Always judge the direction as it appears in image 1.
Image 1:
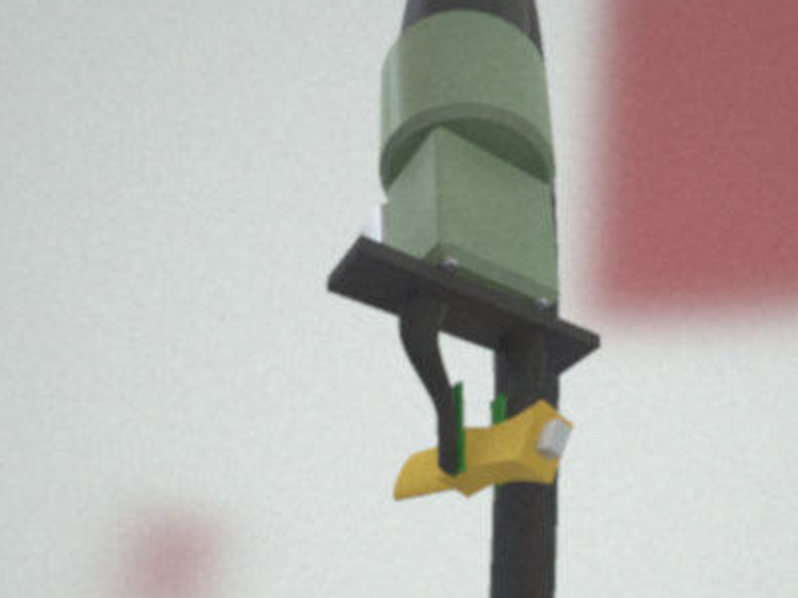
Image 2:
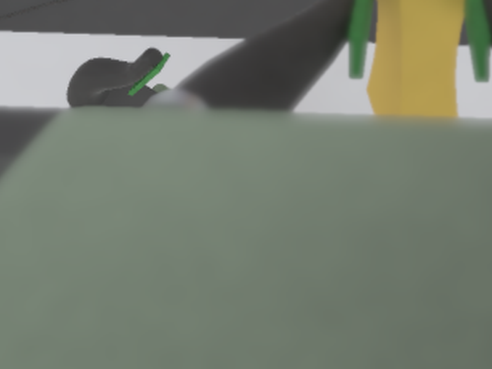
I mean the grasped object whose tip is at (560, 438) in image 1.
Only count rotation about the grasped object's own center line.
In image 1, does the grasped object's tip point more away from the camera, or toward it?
toward

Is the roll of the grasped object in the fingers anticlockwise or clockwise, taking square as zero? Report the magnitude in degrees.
clockwise, 19°
